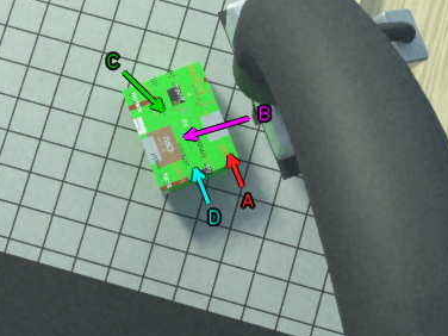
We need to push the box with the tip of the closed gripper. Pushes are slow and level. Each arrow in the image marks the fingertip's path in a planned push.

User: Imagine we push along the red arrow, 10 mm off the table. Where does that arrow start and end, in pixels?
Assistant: From (241, 185) to (230, 155)

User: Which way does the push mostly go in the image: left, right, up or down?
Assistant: up

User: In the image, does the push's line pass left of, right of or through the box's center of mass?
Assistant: Right of it

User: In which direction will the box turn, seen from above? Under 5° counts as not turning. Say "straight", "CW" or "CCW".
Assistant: CCW
